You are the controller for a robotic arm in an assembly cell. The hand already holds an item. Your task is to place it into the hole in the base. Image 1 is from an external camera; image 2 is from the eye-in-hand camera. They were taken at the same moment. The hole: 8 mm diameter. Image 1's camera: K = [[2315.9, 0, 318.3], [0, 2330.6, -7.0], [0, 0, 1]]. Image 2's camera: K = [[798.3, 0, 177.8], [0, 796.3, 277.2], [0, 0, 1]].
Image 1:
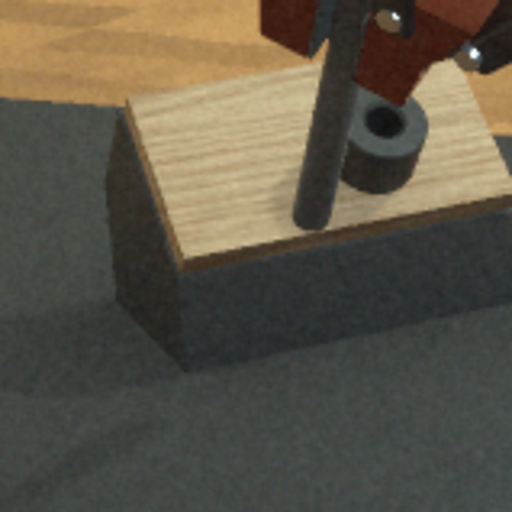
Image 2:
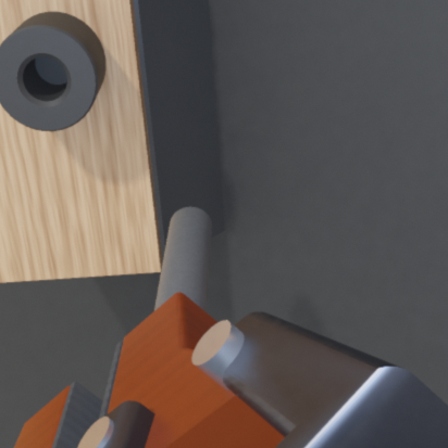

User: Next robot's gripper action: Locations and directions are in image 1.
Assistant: Tilt the item's tail end 3 degrees right, pivoting on its tip. Shift the item 8.1 mm right and 35.0 mm to the far side. Then slide it straight in.
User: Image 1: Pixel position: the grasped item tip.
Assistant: [310, 215]
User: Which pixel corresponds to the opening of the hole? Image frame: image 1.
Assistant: [384, 120]
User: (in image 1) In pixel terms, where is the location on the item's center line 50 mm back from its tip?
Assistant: [346, 55]
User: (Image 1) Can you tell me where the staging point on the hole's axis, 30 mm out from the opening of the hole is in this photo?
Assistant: [414, 32]
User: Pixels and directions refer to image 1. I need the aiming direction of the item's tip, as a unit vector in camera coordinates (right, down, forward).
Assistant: [-0.13, 0.65, 0.75]
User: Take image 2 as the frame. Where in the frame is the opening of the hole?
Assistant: [44, 80]
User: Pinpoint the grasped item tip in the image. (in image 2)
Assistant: [191, 226]
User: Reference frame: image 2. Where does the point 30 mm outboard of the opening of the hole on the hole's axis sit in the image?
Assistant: [6, 133]
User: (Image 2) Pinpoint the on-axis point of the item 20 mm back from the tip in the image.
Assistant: [183, 281]
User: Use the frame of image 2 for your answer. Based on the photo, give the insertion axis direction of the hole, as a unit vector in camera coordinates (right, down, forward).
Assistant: [0.03, -0.47, 0.88]
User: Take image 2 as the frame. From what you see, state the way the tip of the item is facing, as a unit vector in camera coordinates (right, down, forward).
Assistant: [0.07, -0.50, 0.86]
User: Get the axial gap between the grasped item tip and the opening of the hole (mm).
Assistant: 8.4 mm
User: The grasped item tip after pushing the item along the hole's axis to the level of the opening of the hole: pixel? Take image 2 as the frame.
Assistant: [191, 207]
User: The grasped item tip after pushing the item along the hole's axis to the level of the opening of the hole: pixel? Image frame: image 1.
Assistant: [303, 239]
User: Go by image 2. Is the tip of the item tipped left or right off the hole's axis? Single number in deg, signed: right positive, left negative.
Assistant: 2
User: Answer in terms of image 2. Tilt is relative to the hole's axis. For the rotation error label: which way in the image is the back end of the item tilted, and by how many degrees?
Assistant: Left, 2°
